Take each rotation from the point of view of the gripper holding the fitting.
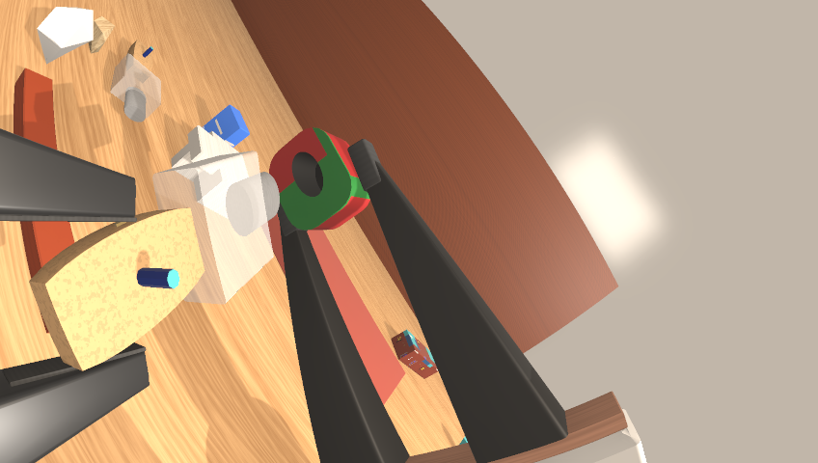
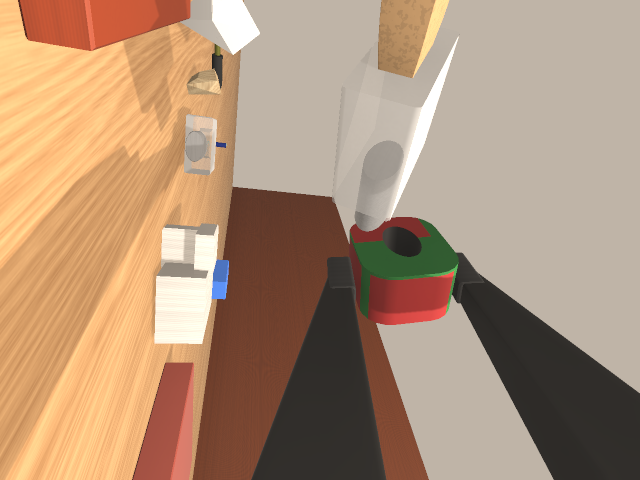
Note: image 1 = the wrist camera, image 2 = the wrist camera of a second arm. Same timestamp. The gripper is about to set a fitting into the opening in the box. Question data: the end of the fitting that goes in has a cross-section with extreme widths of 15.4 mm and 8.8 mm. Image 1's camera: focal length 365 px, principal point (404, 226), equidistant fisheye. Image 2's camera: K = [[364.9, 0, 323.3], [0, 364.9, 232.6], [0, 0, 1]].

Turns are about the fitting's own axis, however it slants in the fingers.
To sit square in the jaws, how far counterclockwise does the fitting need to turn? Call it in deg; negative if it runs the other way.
-2
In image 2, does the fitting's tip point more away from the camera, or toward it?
away
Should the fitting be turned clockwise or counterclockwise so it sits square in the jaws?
clockwise
